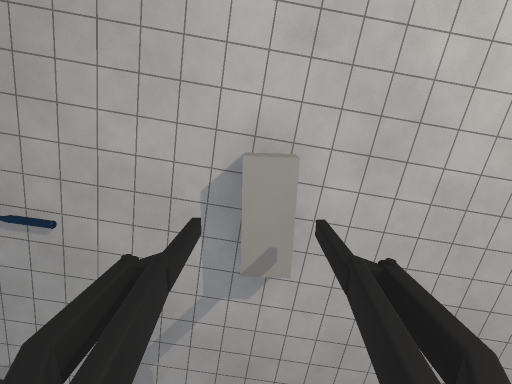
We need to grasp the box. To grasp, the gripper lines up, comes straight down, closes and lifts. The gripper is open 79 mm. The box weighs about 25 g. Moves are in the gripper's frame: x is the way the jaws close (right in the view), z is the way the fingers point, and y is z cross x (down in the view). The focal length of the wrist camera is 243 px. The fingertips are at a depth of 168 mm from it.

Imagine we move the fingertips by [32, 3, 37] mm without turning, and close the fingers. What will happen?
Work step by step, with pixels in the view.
Open fingertips: [250, 213] and [344, 214]
Their height above the table: 7 mm
Way in: a finger hits the box at [248, 227].
Answer: A finger hits the box on the way in.

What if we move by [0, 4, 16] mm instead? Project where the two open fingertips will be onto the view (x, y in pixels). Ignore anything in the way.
[206, 222] and [310, 224]

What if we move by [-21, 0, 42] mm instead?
[188, 206] and [280, 207]
